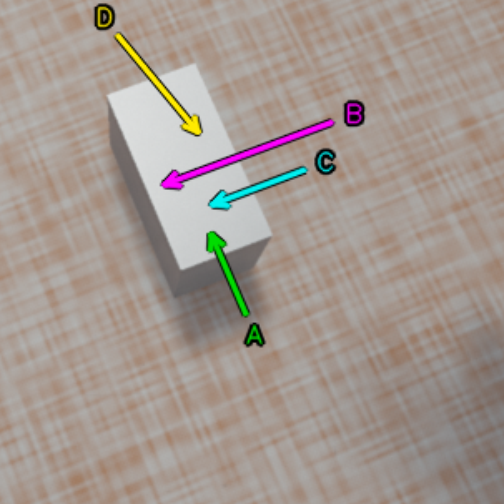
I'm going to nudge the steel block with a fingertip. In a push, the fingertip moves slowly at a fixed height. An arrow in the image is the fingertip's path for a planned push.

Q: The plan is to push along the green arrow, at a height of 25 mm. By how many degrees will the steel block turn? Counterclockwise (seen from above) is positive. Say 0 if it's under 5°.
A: 0
